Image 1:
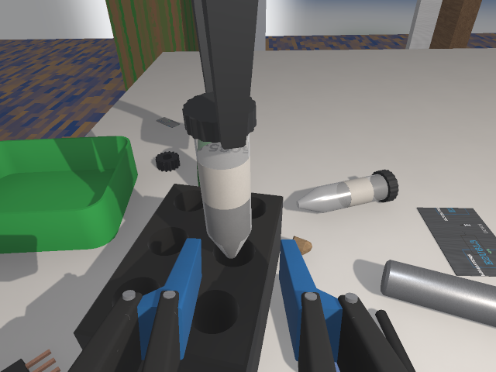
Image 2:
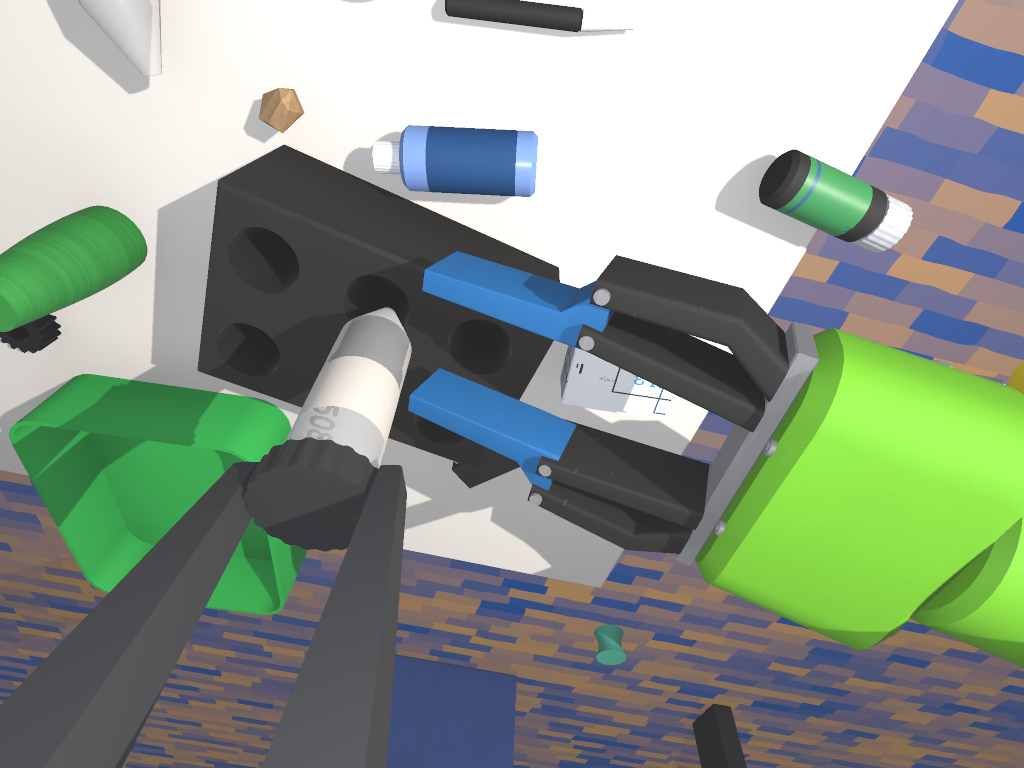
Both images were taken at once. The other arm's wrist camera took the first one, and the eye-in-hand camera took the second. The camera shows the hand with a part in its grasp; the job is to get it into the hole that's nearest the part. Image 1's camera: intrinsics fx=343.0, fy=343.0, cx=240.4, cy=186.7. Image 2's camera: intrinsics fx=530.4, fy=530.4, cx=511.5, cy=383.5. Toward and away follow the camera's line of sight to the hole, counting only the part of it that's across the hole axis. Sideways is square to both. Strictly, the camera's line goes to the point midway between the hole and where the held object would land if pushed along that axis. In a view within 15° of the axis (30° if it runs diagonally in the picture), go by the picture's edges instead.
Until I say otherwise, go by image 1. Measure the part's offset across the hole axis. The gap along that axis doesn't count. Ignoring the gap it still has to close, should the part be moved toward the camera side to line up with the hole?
No

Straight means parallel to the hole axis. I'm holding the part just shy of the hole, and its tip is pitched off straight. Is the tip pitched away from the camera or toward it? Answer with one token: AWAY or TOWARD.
AWAY

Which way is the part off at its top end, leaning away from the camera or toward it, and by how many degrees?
Toward the camera, 3°

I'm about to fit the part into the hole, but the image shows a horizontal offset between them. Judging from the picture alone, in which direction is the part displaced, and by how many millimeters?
Left, 1.8 mm.
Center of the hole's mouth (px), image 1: (234, 250)
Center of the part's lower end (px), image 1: (231, 254)
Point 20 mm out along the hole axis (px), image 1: (232, 227)
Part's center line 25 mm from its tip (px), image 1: (228, 225)
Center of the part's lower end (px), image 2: (387, 314)
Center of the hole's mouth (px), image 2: (376, 306)
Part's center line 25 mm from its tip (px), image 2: (374, 348)
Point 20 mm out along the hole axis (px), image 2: (362, 331)
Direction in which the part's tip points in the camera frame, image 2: [0.00, -0.60, 0.80]
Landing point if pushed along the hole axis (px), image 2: (388, 312)
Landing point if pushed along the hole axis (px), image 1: (231, 256)

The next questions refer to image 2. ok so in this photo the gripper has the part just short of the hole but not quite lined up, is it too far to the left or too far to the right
too far to the right

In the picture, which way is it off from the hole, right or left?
right
